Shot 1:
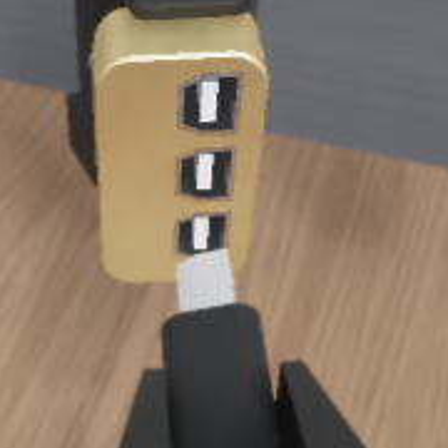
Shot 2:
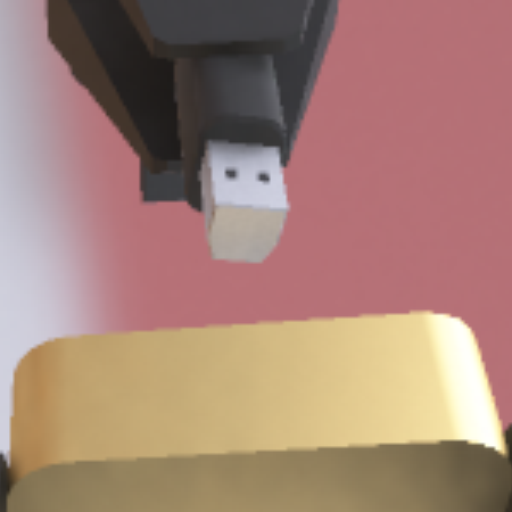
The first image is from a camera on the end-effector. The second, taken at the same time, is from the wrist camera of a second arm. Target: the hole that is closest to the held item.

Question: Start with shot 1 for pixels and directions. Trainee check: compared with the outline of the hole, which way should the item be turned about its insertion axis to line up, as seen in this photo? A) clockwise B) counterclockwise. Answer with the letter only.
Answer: A

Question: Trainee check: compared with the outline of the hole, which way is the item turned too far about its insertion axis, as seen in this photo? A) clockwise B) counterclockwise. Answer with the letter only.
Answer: B

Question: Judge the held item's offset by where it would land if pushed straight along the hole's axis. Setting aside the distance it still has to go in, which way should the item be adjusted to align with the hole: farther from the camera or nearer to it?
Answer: Farther

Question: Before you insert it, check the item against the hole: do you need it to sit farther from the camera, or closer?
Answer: Farther

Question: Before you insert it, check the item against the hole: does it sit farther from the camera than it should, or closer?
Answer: Closer

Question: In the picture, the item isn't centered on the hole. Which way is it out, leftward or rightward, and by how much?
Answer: Leftward, 1.8 mm

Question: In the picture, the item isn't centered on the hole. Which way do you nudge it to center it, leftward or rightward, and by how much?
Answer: Rightward, 1.8 mm

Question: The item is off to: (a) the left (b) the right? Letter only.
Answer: a
